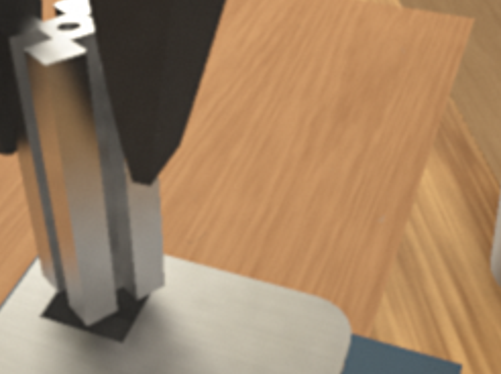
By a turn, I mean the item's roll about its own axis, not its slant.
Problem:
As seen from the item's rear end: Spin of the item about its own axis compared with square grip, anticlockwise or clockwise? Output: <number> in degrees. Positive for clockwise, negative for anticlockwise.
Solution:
32
